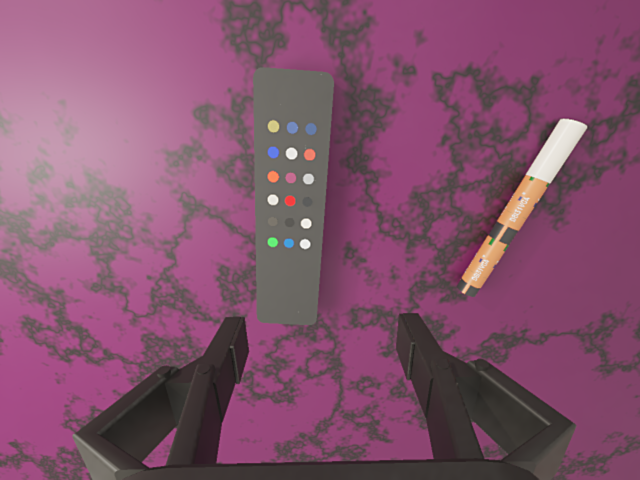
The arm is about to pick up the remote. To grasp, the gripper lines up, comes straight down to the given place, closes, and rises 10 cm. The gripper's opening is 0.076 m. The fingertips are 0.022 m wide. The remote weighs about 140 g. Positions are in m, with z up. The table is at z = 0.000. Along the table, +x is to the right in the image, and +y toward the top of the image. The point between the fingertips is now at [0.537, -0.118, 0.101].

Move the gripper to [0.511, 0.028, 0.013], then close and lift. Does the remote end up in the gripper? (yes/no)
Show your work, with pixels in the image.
Open fingertips: [214, 39] and [341, 37]
Their height above the table: 0.013 m
Way in: clear.
Between the pads: nothing. They close 0.005 m to the side of it.
Answer: no

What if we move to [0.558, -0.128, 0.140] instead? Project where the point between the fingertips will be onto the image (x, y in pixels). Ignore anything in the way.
[376, 417]

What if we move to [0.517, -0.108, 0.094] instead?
[283, 306]

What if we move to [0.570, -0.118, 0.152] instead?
[419, 429]

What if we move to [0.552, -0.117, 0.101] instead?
[352, 330]
